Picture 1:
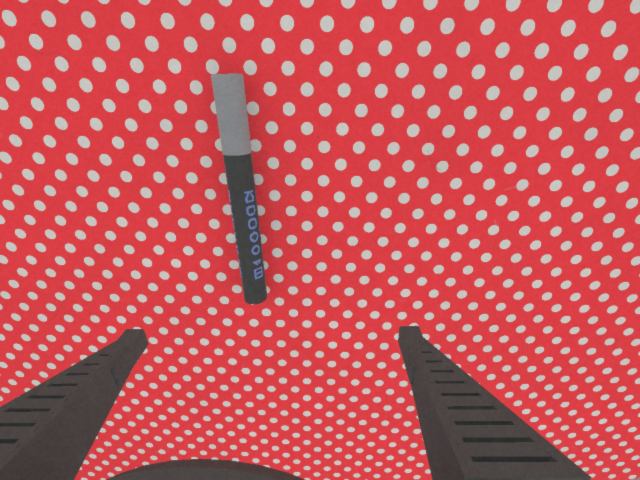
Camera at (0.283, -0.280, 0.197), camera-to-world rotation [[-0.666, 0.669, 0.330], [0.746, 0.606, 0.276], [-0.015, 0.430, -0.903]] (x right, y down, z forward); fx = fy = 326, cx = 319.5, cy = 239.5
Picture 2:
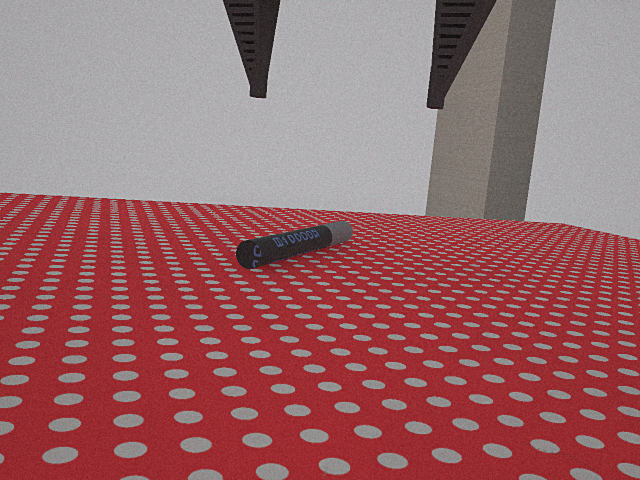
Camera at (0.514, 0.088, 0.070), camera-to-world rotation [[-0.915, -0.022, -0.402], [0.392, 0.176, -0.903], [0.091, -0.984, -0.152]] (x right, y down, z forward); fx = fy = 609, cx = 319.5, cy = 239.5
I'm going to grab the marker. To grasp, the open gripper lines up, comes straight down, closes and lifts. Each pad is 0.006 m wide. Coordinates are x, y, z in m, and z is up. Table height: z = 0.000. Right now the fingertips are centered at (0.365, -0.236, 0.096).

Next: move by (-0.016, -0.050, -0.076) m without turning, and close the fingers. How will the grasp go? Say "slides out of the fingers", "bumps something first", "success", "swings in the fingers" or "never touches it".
never touches it
